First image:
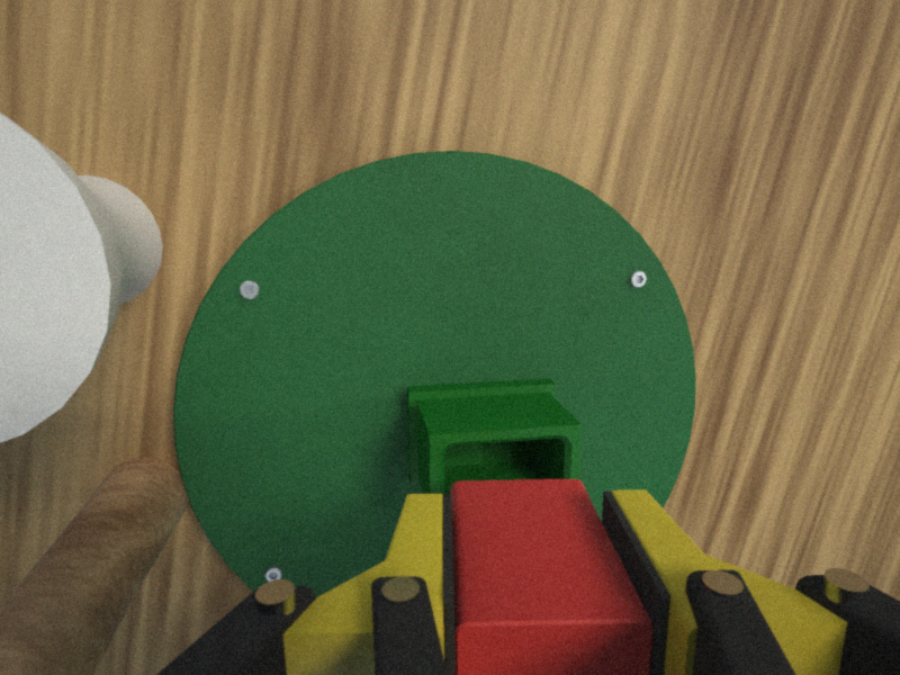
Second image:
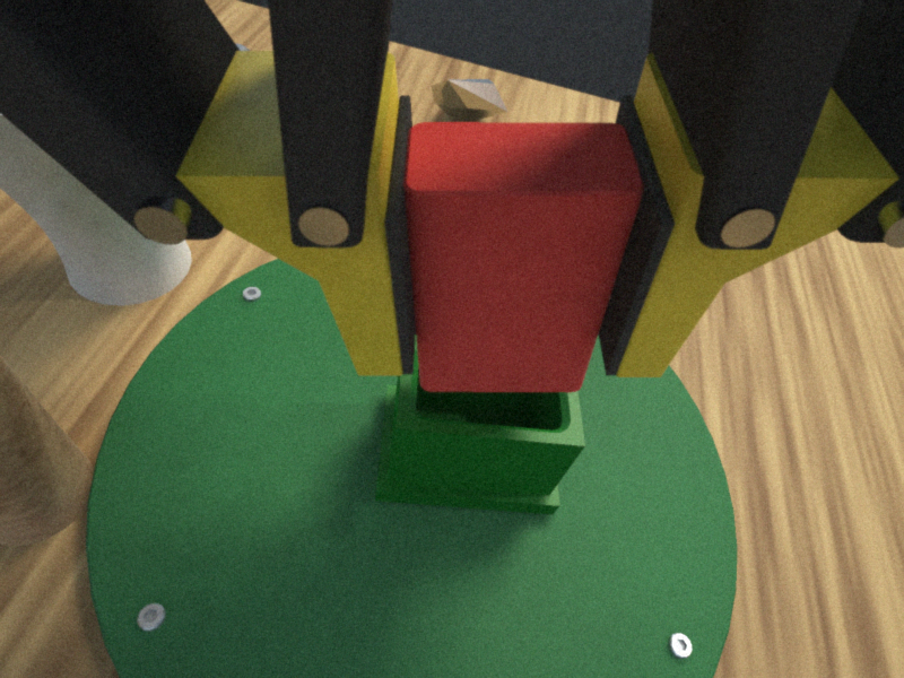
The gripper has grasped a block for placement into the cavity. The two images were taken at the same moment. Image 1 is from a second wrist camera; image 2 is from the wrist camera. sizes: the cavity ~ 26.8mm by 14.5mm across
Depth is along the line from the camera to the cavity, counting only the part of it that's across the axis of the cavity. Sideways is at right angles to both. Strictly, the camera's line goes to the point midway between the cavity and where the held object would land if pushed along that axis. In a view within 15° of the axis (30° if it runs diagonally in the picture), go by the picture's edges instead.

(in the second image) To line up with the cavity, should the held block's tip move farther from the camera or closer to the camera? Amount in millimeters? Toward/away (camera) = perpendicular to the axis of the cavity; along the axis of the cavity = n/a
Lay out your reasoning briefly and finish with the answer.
The second image: tip at [499, 358], cavity at [490, 386]
The first image: tip at [516, 510], cavity at [506, 475]
Let g be the gap along the axis, d the offset away from the second image's camera, and s the offset to the right in the second image
s ≈ -0.3 mm
In the second image it looks 4.9 mm out along the axis: 0.58 g + 0.82 d = 4.9
In the first image it looks 6.8 mm out along the axis: 0.51 g - 0.59 d + 0.62 s = 6.8
Solving: g = 11.3 mm, d = -2.0 mm
Answer: 2.0 mm farther

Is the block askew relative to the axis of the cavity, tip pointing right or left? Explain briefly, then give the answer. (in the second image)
Tip at [499, 358]
30 mm back along its center line: [514, 217]
If it were straight, that would be at [551, 220]
The difference has a component of 35.3 px left
At about 8.0 px/mm, that's 35.3 / 8.0 = 4.4 mm
Its rear end leans asin(4.4 / 30) = 8° that way, so its tip points right
Answer: Right

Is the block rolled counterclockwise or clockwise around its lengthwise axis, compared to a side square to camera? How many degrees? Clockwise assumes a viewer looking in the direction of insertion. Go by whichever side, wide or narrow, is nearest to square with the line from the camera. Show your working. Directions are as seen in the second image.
Across its tip, its midline runs from [421, 357] to [577, 358]
Square to the camera, that would run from [422, 350] to [578, 366]
So it's rolled about 7° counterclockwise
Answer: 7° counterclockwise

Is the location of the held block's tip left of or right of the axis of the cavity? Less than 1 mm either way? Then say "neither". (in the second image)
neither
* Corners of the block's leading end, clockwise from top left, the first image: [450, 480], [583, 477], [580, 540], [451, 543]
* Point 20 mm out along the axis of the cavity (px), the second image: [517, 317]
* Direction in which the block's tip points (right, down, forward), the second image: [0.00, 0.61, 0.79]
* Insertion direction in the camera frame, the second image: [-0.15, 0.60, 0.78]
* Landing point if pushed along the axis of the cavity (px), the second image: [485, 394]
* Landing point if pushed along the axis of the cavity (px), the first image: [502, 483]

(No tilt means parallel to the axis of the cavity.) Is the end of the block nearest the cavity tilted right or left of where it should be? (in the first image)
right

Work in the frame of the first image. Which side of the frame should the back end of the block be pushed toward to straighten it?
Right
